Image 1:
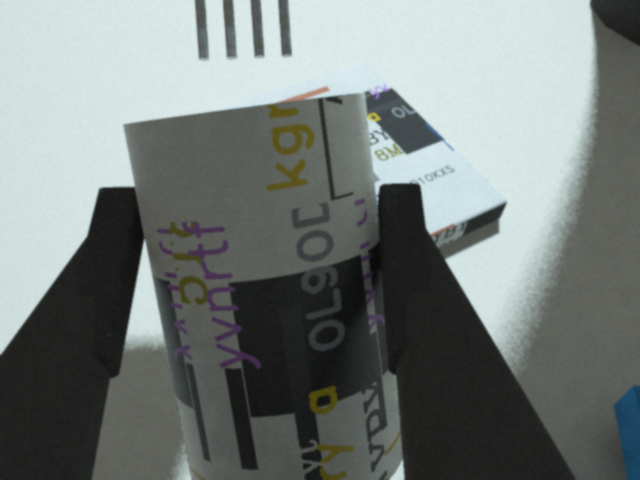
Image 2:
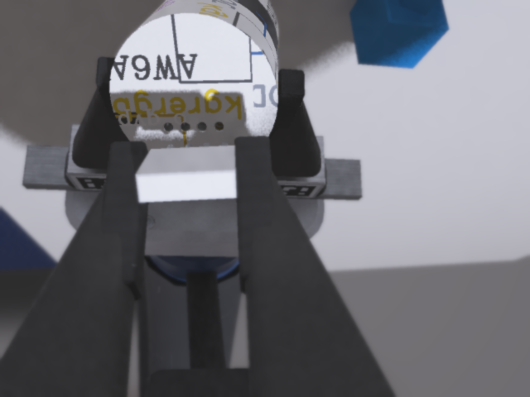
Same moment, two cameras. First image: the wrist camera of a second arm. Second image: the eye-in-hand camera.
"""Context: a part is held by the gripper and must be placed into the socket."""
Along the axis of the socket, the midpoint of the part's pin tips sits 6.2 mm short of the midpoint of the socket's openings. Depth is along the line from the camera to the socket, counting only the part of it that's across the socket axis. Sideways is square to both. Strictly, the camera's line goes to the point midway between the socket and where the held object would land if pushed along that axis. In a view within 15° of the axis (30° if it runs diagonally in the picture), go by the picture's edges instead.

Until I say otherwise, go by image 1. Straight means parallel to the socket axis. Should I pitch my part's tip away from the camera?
Yes.

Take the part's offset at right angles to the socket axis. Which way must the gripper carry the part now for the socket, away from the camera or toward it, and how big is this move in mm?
Away from the camera, 1.5 mm.

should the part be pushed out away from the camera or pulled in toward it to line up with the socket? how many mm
pushed out away from the camera, 1.5 mm

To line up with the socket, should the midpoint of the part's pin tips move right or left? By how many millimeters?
Left, 1.6 mm

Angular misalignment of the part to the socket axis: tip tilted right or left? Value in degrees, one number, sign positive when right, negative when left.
-5

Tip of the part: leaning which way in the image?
Left
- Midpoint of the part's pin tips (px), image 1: (245, 57)
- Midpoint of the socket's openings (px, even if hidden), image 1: (241, 108)
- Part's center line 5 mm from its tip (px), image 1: (243, 18)
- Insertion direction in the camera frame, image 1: [0.13, 0.97, 0.21]
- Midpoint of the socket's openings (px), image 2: (193, 127)
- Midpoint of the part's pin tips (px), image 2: (197, 146)
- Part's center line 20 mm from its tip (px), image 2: (189, 177)
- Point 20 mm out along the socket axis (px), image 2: (177, 173)
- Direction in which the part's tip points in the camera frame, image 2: [-0.05, -0.35, 0.94]
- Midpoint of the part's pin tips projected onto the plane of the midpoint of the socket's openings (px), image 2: (201, 133)
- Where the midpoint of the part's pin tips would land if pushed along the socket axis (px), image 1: (253, 106)
